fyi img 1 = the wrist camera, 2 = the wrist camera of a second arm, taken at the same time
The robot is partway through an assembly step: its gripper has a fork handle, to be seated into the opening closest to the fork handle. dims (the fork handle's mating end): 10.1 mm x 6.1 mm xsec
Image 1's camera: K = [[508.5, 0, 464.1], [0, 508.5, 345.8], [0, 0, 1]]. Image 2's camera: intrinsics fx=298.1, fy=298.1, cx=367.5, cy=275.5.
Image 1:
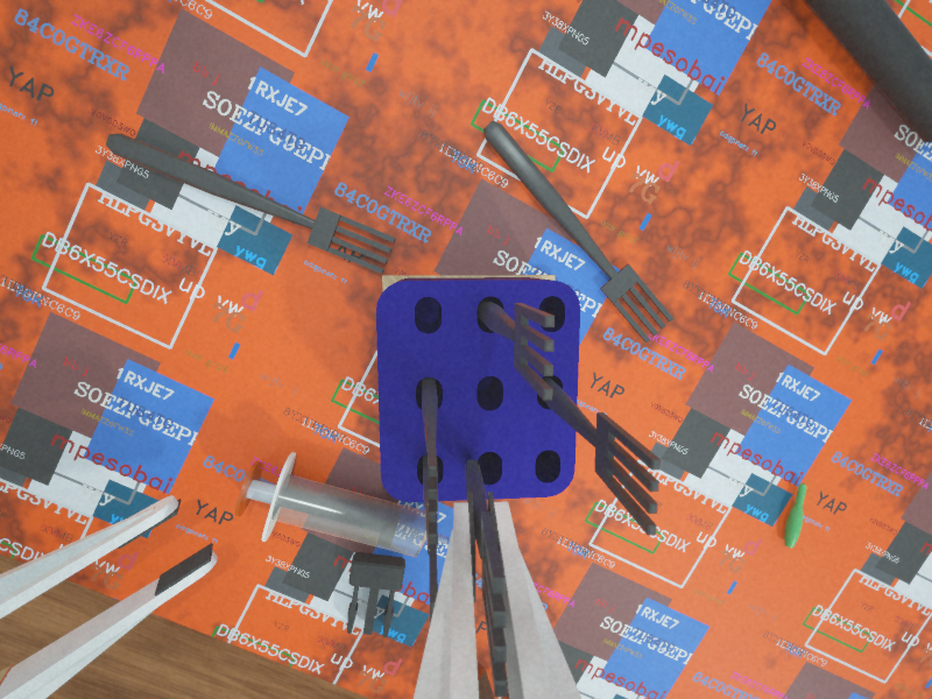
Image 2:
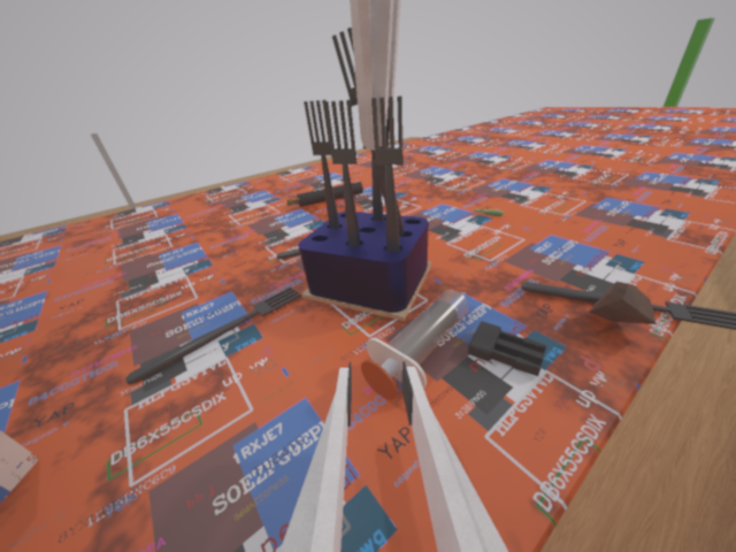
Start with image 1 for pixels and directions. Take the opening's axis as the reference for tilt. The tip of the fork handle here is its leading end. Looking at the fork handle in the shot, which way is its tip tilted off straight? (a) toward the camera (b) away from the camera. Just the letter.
b
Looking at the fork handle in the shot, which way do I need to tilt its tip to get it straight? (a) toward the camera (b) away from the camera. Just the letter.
a
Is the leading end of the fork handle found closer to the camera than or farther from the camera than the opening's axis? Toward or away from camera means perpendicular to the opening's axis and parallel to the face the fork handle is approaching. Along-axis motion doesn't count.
Closer
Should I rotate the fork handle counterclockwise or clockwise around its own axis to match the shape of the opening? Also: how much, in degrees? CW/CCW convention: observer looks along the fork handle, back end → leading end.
0°
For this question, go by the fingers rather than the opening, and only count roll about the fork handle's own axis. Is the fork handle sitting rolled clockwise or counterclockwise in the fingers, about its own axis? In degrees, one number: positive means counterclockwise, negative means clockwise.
0
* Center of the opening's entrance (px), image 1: (489, 468)
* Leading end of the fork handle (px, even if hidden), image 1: (471, 469)
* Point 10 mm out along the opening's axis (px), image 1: (492, 478)
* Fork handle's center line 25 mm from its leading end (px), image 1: (474, 482)
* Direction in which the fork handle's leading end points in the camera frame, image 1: [-0.02, 0.04, 1.00]
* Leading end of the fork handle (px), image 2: (399, 235)
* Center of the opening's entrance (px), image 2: (403, 233)
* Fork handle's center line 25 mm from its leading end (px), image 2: (392, 206)
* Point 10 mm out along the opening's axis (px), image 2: (403, 222)
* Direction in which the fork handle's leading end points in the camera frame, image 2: [0.29, 0.82, 0.50]
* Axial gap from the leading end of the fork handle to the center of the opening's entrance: 2 mm
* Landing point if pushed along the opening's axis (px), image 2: (399, 237)
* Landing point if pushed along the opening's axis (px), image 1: (471, 467)
